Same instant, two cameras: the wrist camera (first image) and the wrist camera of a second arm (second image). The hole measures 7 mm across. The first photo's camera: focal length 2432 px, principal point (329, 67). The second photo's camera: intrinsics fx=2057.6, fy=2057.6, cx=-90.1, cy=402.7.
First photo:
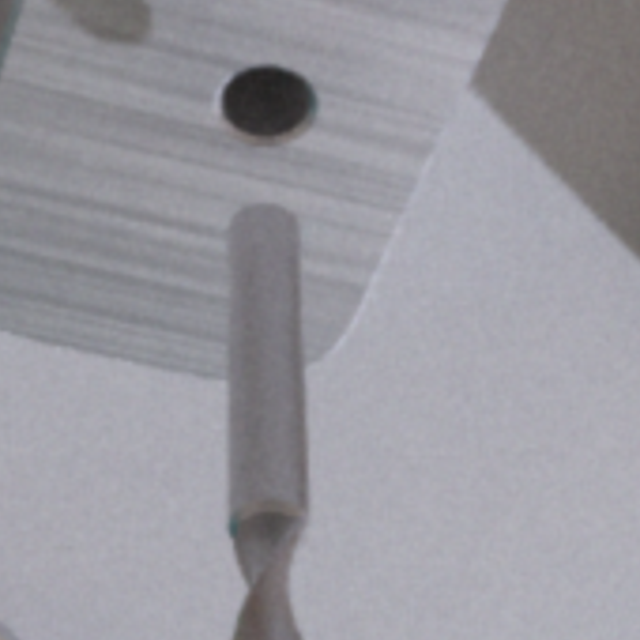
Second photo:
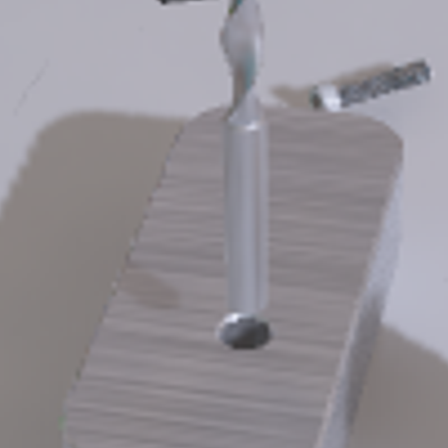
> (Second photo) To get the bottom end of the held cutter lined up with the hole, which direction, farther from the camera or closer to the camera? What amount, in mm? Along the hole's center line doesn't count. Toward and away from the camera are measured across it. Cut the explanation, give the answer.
Farther, 4.8 mm
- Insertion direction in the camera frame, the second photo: [0.12, 0.74, 0.66]
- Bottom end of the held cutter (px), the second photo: (246, 305)
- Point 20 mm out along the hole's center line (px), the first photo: (269, 280)
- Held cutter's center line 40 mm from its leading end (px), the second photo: (242, 52)
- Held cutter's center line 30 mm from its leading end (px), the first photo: (269, 524)
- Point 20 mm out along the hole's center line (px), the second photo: (243, 216)
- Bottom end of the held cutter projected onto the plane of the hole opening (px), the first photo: (262, 154)
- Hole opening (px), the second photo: (245, 331)
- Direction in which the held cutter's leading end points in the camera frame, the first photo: [-0.03, -0.60, 0.80]
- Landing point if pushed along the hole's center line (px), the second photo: (247, 353)
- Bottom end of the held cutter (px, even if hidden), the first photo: (264, 225)
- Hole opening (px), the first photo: (265, 106)
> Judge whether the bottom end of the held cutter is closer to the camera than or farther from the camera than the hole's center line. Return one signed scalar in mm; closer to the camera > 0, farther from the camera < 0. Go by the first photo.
-4.8
